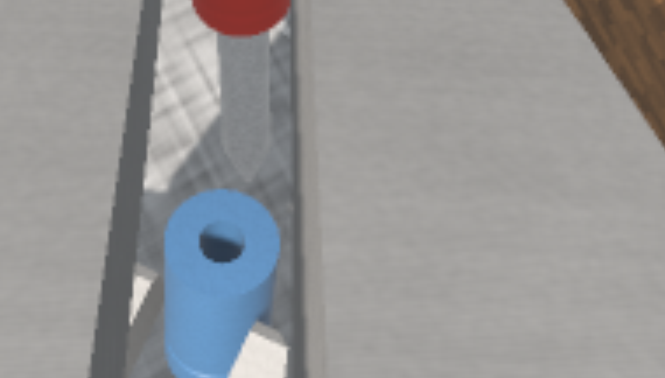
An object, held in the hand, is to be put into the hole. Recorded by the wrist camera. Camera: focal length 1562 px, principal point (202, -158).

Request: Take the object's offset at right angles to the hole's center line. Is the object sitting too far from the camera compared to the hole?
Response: No
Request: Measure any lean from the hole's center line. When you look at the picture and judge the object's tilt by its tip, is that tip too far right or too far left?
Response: The tip is too far right.
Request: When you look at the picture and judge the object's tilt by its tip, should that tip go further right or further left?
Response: The tip should go further left.
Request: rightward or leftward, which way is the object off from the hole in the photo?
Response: rightward
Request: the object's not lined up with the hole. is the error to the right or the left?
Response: to the right
